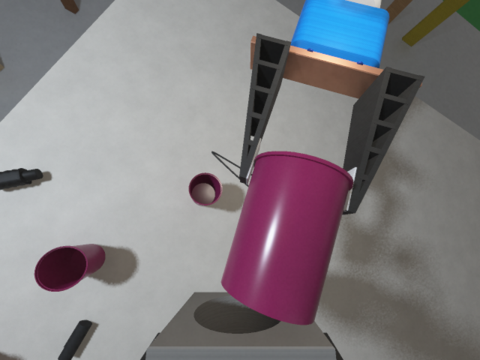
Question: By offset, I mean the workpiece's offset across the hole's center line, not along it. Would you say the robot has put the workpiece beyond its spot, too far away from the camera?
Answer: No

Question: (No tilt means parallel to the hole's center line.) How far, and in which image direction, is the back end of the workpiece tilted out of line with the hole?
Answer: 18.3° to the right

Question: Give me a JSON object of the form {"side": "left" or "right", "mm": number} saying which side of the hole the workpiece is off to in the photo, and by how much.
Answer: {"side": "right", "mm": 15}

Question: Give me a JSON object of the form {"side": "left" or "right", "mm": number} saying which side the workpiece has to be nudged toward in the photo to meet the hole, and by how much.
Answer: {"side": "left", "mm": 15}

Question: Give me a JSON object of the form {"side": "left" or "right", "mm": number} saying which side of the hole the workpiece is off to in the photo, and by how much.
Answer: {"side": "right", "mm": 15}
